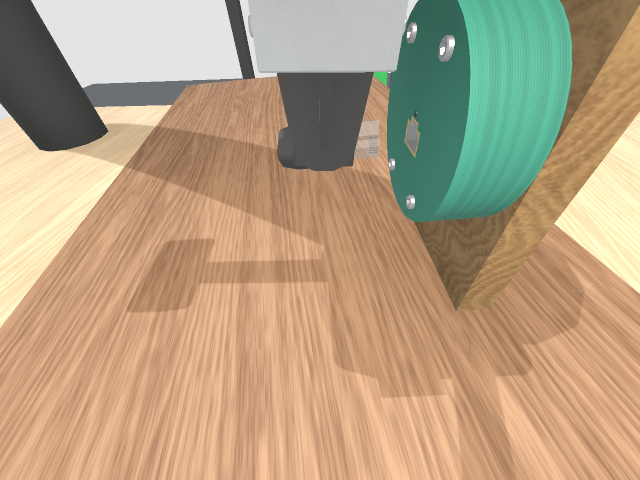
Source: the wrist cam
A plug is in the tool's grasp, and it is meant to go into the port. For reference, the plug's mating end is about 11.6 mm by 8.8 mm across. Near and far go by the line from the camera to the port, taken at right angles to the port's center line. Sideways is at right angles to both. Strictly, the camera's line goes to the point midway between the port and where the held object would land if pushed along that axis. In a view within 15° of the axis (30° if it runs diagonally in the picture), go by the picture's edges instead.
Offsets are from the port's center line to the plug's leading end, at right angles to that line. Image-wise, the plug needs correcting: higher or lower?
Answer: Lower
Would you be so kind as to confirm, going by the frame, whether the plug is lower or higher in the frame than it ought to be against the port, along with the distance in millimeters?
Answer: Higher, 0.6 mm
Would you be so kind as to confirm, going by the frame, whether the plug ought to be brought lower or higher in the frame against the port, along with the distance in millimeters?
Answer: Lower, 0.6 mm
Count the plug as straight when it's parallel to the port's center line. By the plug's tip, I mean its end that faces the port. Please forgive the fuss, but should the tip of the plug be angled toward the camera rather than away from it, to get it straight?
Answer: No
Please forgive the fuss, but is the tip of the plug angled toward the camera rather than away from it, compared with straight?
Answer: Yes
